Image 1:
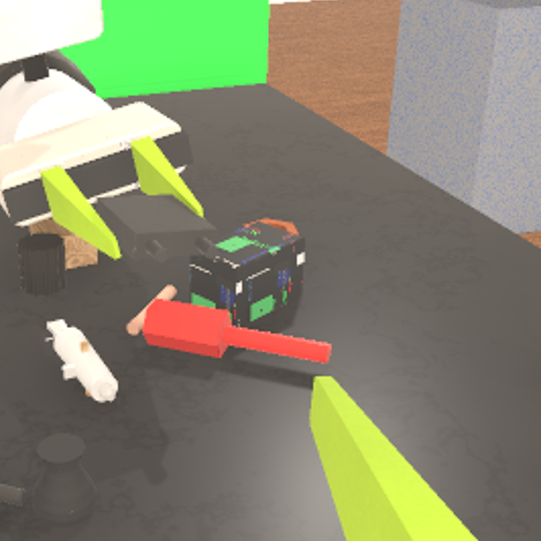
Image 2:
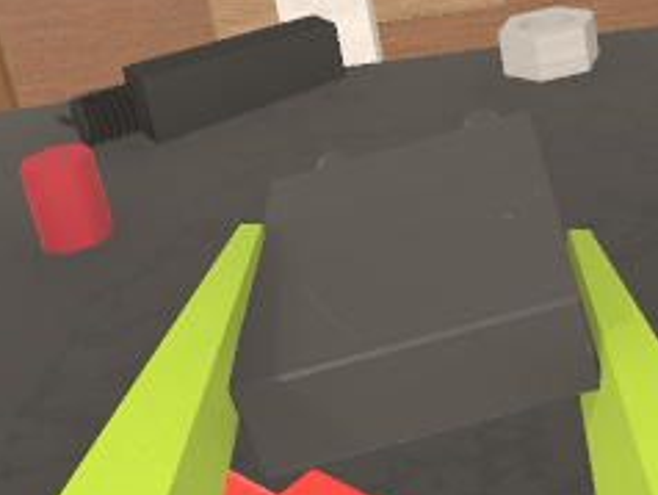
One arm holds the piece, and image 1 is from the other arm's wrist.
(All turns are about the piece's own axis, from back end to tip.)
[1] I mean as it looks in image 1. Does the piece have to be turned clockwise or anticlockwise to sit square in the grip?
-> anticlockwise
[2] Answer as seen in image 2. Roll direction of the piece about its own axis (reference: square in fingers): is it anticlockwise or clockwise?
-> anticlockwise
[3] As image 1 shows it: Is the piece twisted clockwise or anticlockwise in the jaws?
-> clockwise
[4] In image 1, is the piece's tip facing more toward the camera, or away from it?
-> toward
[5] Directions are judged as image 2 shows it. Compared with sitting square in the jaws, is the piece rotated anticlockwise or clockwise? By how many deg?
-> anticlockwise, 17.6°
